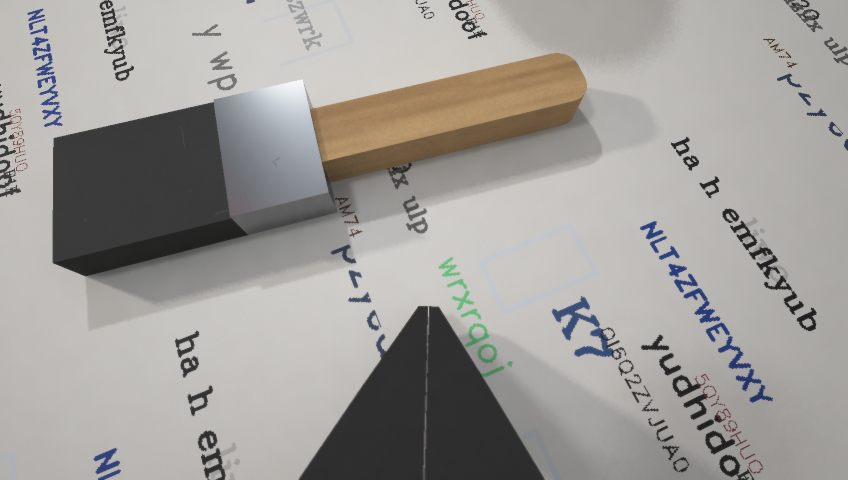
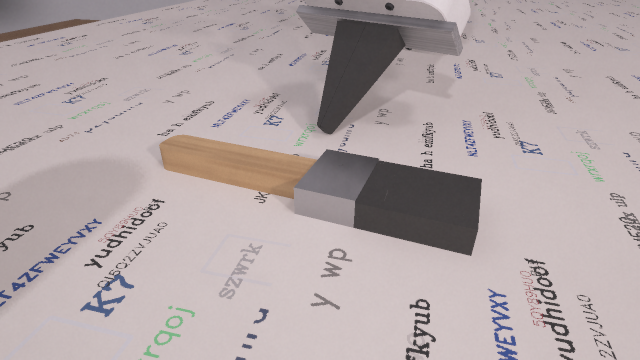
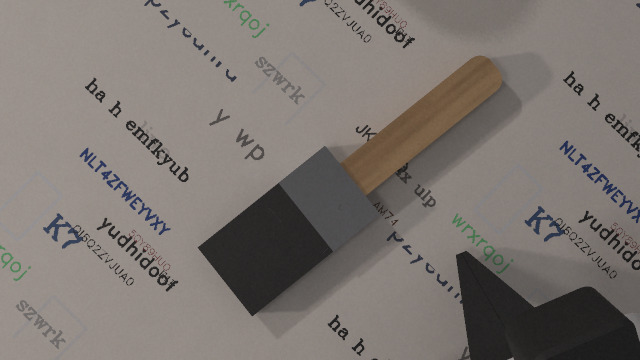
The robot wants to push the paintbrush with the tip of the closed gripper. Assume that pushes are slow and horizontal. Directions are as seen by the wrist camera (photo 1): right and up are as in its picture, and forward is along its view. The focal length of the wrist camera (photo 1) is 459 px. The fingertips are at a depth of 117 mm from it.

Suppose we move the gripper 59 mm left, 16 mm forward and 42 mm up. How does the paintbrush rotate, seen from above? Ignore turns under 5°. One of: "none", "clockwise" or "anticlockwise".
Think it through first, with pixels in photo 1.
The push goes from (428, 323) to (225, 169).
In photo 1, it goes mostly left.
The center of mass is at (301, 150). Projected to the push's height, it's at (302, 154).
The push's line passes below the center of mass.
Pushing left, below the center of mass, turns it clockwise.
Answer: clockwise
